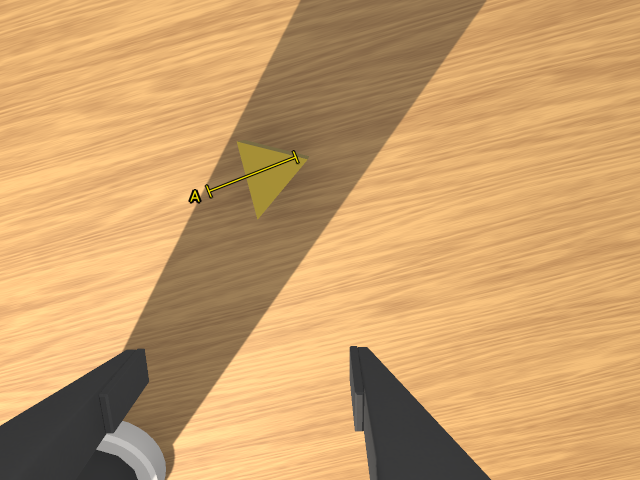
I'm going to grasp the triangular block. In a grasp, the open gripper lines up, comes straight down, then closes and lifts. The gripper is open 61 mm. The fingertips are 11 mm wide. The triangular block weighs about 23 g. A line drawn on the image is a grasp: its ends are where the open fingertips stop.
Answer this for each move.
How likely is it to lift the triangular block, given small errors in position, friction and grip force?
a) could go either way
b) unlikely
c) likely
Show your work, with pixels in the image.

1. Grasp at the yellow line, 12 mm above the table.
Open fingertips: [208, 191] and [295, 157]
Way in: a finger hits the triangular block at [293, 155].
Answer: b
